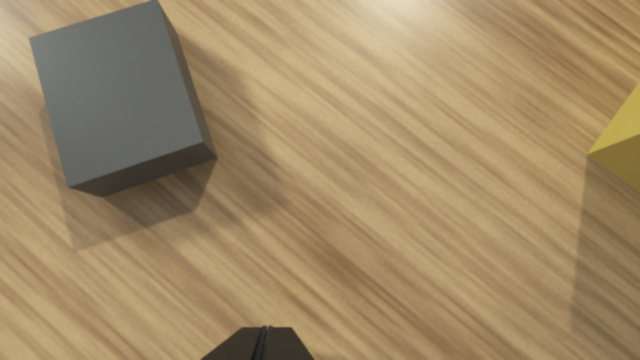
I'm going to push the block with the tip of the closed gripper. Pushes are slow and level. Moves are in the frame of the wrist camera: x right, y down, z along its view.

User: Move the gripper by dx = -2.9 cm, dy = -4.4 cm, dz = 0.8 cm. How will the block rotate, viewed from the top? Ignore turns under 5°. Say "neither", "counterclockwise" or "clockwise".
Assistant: neither

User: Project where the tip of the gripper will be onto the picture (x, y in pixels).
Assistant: [157, 150]

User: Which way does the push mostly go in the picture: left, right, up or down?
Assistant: up

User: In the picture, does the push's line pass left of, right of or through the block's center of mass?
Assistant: Through it
